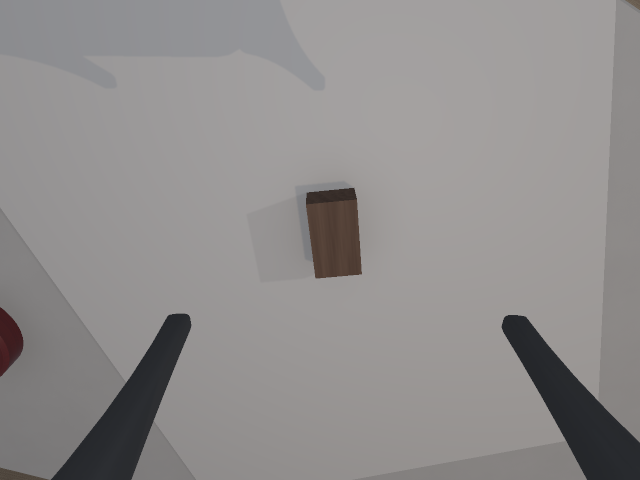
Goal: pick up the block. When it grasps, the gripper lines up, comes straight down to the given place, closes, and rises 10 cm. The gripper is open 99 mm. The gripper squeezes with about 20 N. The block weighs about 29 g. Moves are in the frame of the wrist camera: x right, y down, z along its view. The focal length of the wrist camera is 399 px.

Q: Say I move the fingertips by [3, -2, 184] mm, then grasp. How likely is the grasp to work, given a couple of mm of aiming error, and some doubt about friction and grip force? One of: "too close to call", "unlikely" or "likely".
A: too close to call

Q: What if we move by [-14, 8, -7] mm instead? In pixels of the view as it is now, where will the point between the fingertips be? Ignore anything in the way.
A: [302, 352]

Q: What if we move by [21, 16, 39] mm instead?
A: [391, 341]
